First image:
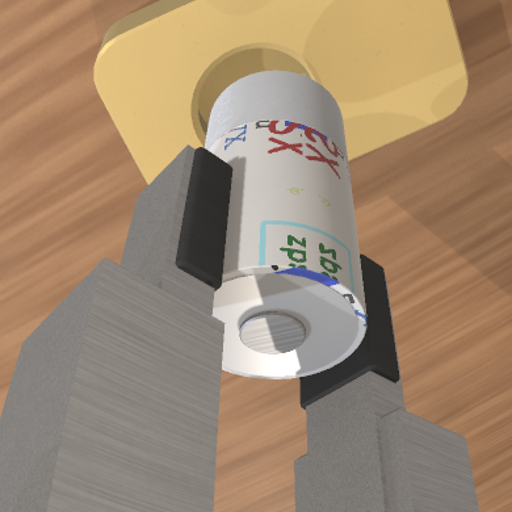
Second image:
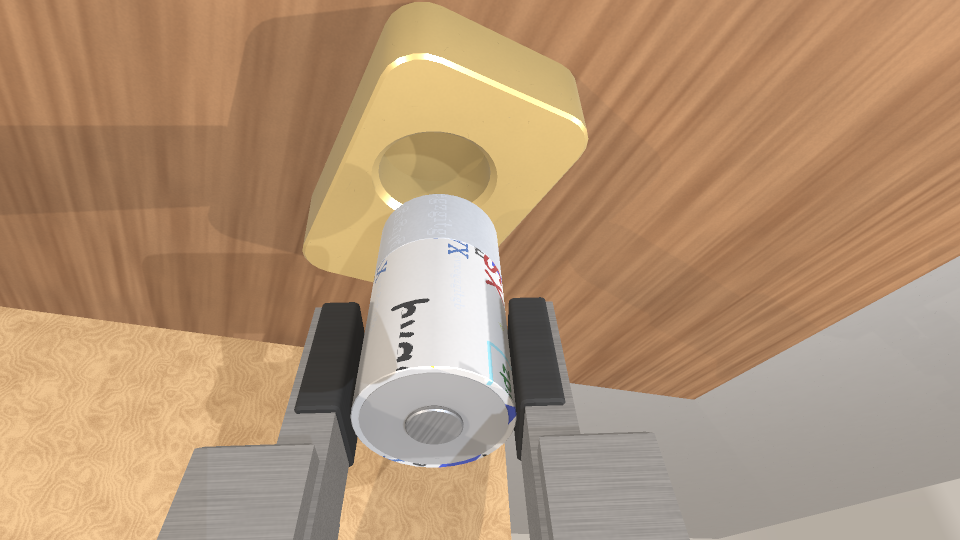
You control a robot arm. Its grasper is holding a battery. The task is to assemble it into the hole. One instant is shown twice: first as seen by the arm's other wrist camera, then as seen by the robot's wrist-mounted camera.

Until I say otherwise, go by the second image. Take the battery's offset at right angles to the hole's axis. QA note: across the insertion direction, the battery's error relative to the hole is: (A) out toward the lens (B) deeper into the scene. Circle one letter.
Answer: B

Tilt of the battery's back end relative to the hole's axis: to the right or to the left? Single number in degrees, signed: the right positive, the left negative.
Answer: -1

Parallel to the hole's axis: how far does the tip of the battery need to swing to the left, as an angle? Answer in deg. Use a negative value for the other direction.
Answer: 1

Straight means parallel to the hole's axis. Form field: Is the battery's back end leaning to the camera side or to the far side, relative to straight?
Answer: The back end leans 16° to the camera side.

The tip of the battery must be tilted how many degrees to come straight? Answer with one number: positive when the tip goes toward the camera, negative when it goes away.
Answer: +16°
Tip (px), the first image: [276, 128]
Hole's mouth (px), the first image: [259, 108]
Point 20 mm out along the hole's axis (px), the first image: [270, 136]
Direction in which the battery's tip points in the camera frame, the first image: [-0.04, -0.62, 0.78]
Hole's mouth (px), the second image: [434, 180]
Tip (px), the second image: [439, 243]
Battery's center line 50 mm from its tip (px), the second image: [435, 379]
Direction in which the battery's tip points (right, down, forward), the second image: [-0.04, -0.62, 0.78]
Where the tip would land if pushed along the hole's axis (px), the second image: [439, 186]
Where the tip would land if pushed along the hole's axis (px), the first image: [262, 98]

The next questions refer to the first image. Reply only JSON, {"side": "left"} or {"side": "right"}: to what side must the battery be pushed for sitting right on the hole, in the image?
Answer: {"side": "left"}

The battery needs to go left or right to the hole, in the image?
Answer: Left
